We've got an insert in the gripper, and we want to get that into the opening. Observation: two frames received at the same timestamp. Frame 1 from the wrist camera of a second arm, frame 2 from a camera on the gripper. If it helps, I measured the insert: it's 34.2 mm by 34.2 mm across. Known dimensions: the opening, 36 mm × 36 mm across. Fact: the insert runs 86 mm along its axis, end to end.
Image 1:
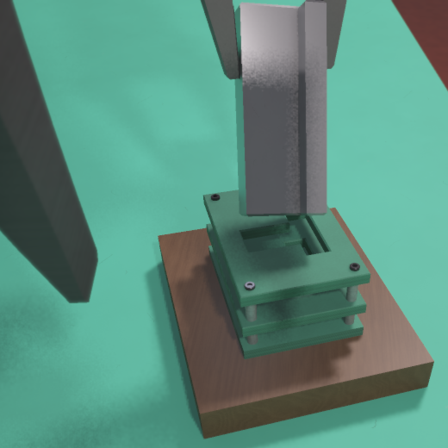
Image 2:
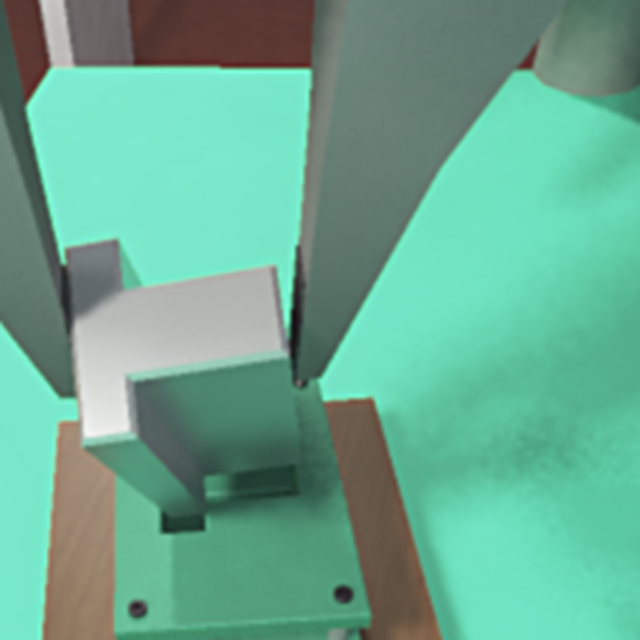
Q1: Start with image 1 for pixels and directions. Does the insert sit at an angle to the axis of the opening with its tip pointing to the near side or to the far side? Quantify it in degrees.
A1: 31° to the near side

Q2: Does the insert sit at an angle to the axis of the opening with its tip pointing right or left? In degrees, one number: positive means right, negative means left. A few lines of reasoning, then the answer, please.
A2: Tip at x=279, y=215
50 mm back along its center line: x=277, y=99
If it were straight, that would be at x=278, y=109
The difference has a component of 1.9 px left
At about 2.37 px/mm, that's 1.9 / 2.37 = 0.8 mm
Its tail end leans asin(0.8 / 50) = 1° that way, so its tip points right
=> 1

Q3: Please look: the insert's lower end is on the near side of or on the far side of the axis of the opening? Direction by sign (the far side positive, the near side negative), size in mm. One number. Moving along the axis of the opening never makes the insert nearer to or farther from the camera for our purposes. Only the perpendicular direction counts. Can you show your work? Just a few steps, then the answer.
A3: Image 1: tip at x=279, y=215, opening at x=281, y=235
Image 2: tip at x=231, y=443, opening at x=227, y=474
Let g be the gap along the axis, d the offset away from image 1's camera, and s the offset to the right in image 1
s ≈ -1.0 mm
In image 1 it looks 9.0 mm out along the axis: 0.82 g + 0.57 d = 9.0
In image 2 it looks 7.6 mm out along the axis: 0.66 g - 0.73 d + 0.17 s = 7.6
Solving: g = 11.3 mm, d = -0.4 mm
=> -0.4

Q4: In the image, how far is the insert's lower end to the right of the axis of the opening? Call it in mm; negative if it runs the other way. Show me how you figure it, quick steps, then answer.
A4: Tip at x=279, y=215, opening at x=281, y=235
Gap along the axis ≈ 11.3 mm
Pushed straight in, it lands at x=279, y=235
Its miss has a component of 2.1 px left
Scale that way ≈ 2.11 px/mm
Offset = 2.1 / 2.11 = 1.0 mm
=> -1.0

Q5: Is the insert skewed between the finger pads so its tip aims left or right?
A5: left
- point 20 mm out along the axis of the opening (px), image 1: x=281, y=198
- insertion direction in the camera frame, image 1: [0.00, 0.72, 0.70]
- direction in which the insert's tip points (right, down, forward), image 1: [0.02, 0.97, 0.22]
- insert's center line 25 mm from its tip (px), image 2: x=219, y=419
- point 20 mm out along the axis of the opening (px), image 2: x=225, y=420
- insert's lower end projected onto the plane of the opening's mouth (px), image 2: x=231, y=473
